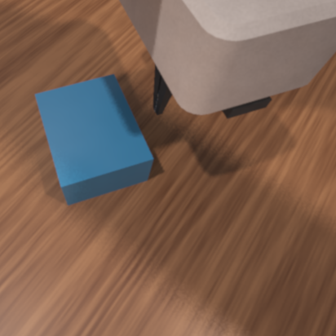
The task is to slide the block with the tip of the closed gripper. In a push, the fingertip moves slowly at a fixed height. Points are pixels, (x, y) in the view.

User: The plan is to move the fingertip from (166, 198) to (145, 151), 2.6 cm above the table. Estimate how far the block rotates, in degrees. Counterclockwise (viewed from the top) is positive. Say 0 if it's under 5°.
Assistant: 10
